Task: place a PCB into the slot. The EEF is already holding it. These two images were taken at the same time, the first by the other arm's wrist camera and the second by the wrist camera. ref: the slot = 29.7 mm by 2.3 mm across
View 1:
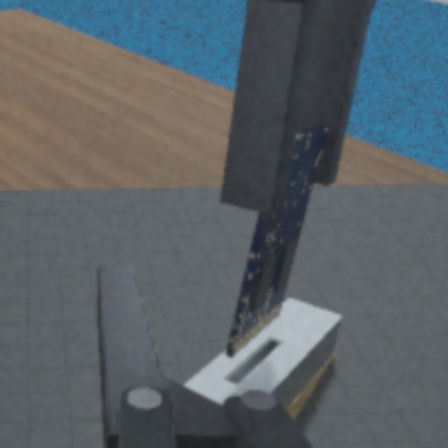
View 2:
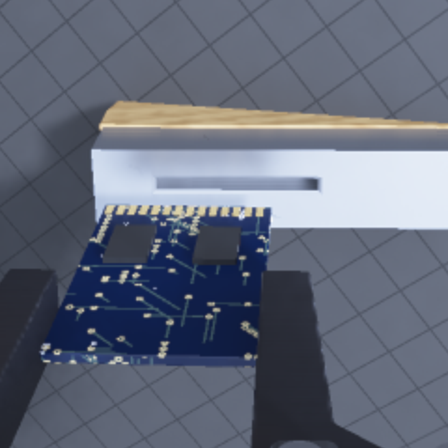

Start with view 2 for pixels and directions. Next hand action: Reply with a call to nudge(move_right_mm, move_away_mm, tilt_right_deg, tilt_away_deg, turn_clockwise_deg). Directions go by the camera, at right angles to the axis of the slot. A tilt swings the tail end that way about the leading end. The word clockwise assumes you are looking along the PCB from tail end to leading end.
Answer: nudge(7.6, -2.2, 1, -2, 0)
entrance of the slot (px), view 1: [255, 358]
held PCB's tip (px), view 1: [253, 334]
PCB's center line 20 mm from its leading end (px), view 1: [274, 253]
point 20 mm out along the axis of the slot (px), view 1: [272, 281]
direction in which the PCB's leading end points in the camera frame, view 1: [-0.13, 0.94, 0.32]
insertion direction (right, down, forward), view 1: [-0.12, 0.95, 0.29]
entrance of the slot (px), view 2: [236, 185]
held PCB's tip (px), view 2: [188, 209]
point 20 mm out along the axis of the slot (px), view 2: [230, 232]
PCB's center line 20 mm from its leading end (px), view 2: [173, 264]
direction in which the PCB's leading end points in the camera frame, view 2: [0.05, -0.41, 0.91]
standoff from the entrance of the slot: 9.3 mm
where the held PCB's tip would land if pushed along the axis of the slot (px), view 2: [193, 188]
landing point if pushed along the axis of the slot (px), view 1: [245, 371]
